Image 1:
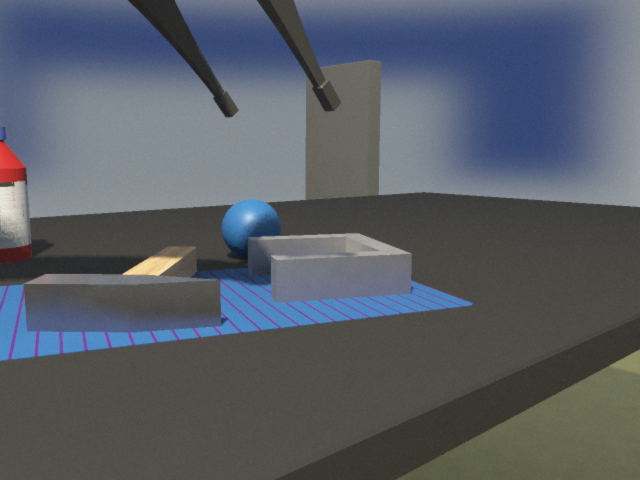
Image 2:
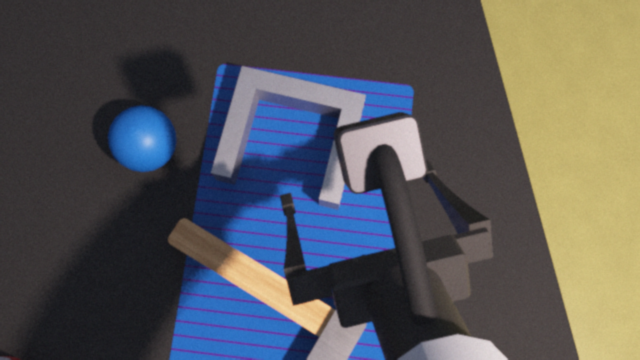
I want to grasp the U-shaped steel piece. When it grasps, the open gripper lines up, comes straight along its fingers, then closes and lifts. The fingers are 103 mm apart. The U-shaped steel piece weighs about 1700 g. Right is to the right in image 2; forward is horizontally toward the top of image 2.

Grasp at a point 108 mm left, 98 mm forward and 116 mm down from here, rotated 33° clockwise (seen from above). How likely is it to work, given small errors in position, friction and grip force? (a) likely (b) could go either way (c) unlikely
c
